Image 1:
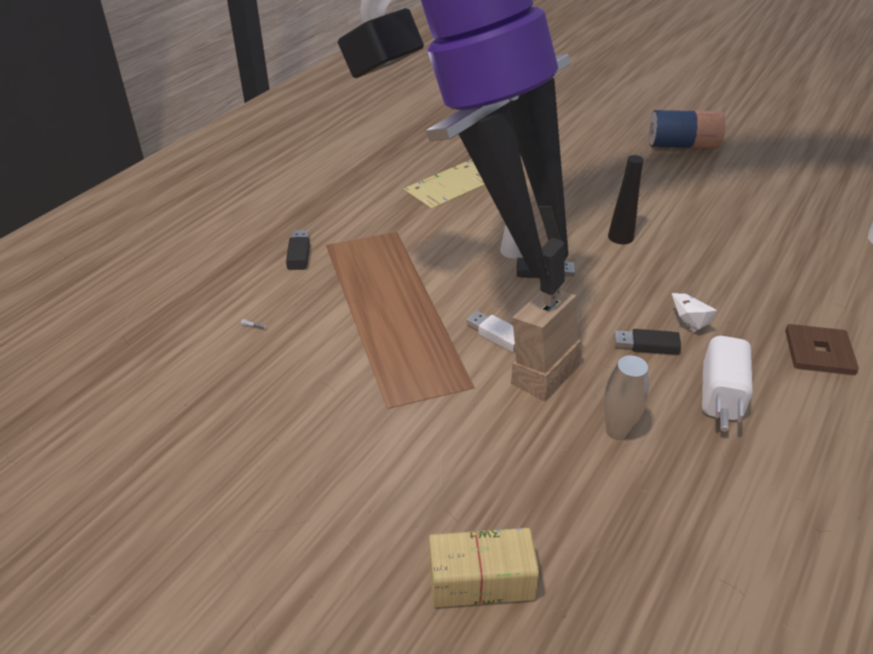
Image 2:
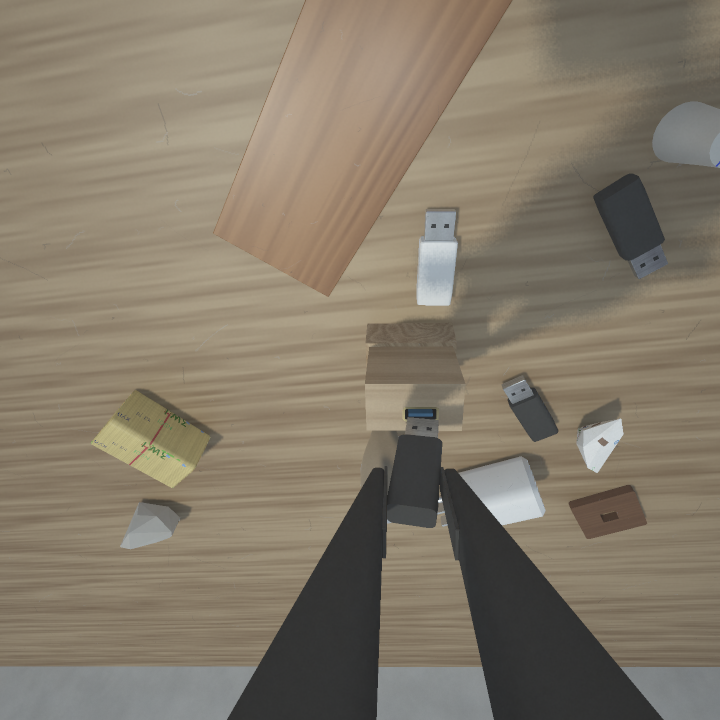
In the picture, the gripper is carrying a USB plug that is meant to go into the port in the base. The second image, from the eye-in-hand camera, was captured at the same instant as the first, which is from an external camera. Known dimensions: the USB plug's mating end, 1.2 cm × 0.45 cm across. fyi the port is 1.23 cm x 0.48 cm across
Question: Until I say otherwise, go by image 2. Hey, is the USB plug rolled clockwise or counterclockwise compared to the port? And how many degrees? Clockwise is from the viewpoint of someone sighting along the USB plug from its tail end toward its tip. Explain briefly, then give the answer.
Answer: Across its tip, its midline runs from (407, 421) to (438, 424)
Matched to the port, that would run from (407, 421) to (438, 424)
So it's rolled about 0°
=> 0°
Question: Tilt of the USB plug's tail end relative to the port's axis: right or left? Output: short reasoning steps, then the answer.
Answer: Tip at (423, 422)
30 mm back along its center line: (415, 483)
If it were straight, that would be at (429, 476)
The difference has a component of 15.2 px left
At about 3.12 px/mm, that's 15.2 / 3.12 = 4.9 mm
Its tail end leans asin(4.9 / 30) = 9° that way, so its tip points right
=> left
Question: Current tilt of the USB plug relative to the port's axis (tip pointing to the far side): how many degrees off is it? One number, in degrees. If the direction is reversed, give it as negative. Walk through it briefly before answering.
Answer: If it were straight, the USB plug would be seen about 34° from end-on
It's seen about 41° from end-on
Its tail end leans 41 - 34 = 7° to the far side, so its tip points to the near side
=> -7
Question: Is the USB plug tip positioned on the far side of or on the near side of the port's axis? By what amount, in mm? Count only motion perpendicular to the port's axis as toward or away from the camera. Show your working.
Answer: Image 2: tip at (423, 422), port at (420, 414)
Image 1: tip at (552, 300), port at (550, 305)
Let g be the gap along the axis, d the offset away from image 2's camera, and s the offset to the right in image 2
s ≈ 0.5 mm
In image 2 it looks 3.3 mm out along the axis: 0.55 g + 0.84 d = 3.3
In image 1 it looks 3.2 mm out along the axis: 0.82 g - 0.26 d + 0.51 s = 3.2
Solving: g = 4.0 mm, d = 1.3 mm
=> far side, 1.3 mm
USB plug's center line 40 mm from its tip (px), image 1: (551, 250)
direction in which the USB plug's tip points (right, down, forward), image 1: [0.13, 0.68, 0.73]
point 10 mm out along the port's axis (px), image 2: (422, 429)
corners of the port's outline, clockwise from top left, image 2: (405, 409), (436, 409), (436, 419), (404, 419)
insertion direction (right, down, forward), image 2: [0.06, -0.41, 0.91]
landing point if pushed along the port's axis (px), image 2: (422, 416)
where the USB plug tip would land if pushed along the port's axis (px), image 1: (553, 305)
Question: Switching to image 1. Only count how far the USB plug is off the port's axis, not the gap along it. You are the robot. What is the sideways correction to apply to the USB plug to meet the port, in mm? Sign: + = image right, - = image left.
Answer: -1.4 mm
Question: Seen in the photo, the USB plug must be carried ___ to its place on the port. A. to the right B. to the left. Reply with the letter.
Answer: B
